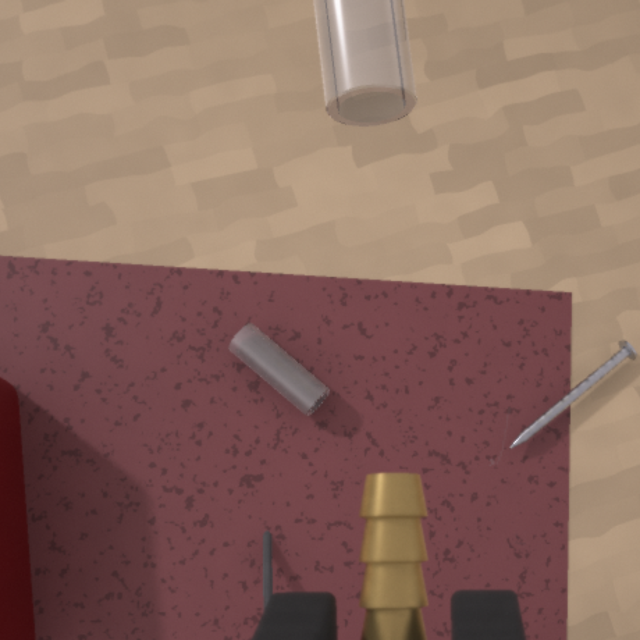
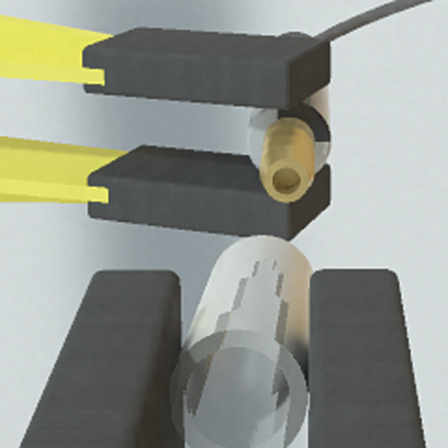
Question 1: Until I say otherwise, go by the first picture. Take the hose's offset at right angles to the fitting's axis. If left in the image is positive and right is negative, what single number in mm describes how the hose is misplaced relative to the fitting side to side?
+3 mm

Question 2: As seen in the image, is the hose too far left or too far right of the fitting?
Too far left

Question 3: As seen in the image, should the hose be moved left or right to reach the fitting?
Right

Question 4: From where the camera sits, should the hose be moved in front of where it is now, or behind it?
behind

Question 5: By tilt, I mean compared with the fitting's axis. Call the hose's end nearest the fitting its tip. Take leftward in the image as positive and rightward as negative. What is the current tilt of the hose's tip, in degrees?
-6.7°

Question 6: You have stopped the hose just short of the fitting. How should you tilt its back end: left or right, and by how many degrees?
Right, 6.7°

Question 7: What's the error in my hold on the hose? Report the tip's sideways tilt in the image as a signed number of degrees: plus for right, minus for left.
6.7°
